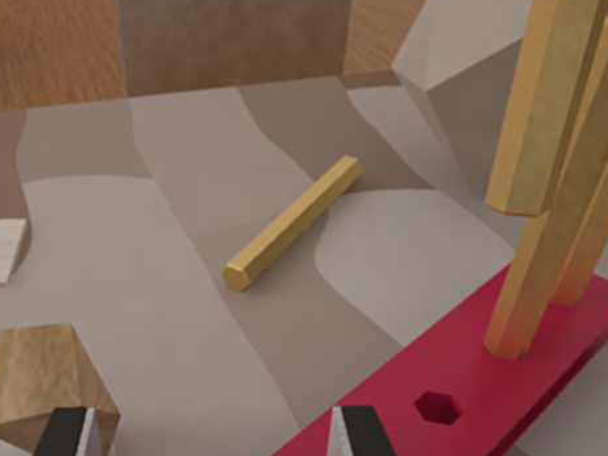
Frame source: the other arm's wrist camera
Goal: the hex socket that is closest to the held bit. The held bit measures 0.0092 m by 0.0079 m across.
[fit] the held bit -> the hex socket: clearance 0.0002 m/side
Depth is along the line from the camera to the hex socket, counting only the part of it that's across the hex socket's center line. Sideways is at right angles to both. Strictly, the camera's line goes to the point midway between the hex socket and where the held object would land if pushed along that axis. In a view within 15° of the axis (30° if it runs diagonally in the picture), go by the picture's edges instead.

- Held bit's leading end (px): (516, 210)
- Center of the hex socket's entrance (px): (438, 407)
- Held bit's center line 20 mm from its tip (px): (556, 57)
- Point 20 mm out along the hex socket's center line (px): (464, 327)
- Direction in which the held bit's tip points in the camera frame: [-0.04, 0.87, 0.50]
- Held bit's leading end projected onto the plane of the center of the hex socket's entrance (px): (446, 413)
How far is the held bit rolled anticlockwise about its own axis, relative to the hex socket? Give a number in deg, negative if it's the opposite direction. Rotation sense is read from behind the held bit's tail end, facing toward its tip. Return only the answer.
2
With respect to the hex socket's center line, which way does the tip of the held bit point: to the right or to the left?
Right
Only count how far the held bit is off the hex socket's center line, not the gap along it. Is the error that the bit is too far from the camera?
No
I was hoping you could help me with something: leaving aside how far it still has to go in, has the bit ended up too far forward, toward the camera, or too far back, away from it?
forward
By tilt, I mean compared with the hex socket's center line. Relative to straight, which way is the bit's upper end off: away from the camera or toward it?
Its upper end is off away from the camera.
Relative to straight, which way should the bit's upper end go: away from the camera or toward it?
Its upper end should go toward the camera.
